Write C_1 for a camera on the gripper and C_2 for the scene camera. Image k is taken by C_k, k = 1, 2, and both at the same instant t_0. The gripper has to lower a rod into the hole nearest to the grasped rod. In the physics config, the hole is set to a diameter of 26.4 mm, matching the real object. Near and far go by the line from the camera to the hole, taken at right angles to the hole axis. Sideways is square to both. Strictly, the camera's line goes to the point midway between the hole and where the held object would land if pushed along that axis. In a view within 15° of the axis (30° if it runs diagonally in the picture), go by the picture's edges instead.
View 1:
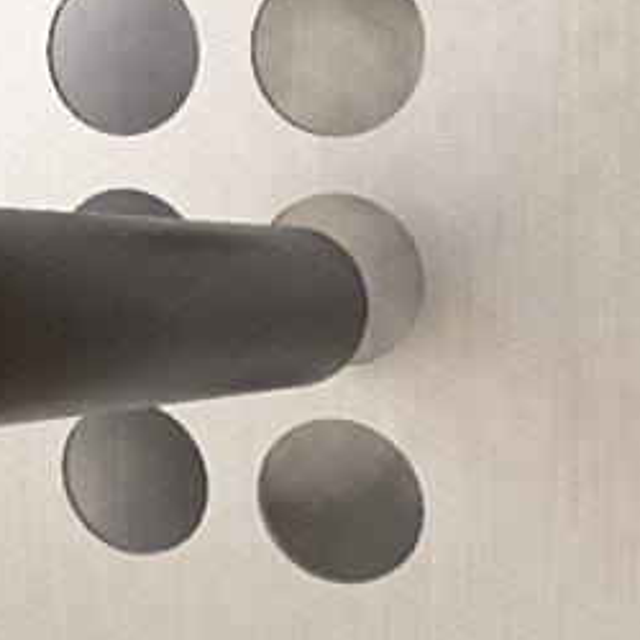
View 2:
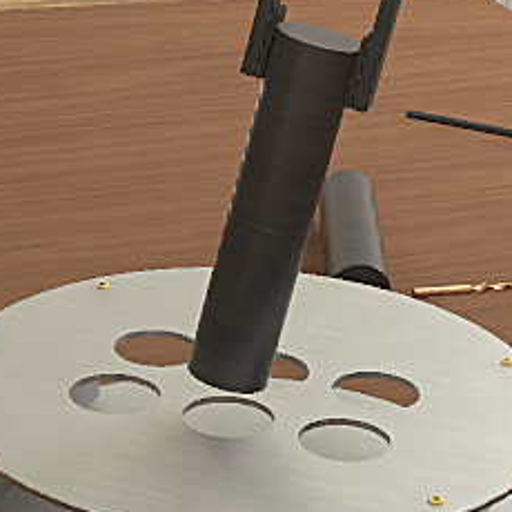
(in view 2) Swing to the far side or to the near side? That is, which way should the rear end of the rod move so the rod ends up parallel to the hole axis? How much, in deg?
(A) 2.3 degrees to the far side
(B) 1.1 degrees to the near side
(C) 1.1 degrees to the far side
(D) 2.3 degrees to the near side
D
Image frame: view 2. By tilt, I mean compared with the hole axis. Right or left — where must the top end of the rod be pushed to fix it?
It must be pushed to the left.
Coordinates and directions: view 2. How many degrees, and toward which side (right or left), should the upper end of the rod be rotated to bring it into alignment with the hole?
10.6° to the left
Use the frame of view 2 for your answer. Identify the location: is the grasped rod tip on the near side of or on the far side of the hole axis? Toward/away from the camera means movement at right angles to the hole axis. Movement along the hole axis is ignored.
far side
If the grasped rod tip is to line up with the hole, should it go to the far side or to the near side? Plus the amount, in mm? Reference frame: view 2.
3.7 mm to the near side
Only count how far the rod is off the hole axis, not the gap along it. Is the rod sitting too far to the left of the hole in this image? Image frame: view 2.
Yes
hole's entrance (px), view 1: (337, 280)
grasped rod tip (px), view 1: (291, 307)
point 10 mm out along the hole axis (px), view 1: (315, 291)
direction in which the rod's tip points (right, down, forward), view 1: [0.56, 0.00, 0.83]
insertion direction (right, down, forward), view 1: [0.48, -0.17, 0.86]
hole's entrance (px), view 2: (228, 416)
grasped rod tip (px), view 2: (227, 374)
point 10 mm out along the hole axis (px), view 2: (230, 384)
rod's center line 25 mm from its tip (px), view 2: (248, 295)
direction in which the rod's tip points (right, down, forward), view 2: [-0.27, 0.91, 0.32]
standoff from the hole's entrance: 11.3 mm
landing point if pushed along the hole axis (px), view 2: (224, 410)
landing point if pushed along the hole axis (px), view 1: (316, 293)
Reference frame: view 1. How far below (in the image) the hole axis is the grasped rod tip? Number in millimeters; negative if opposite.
+0.3
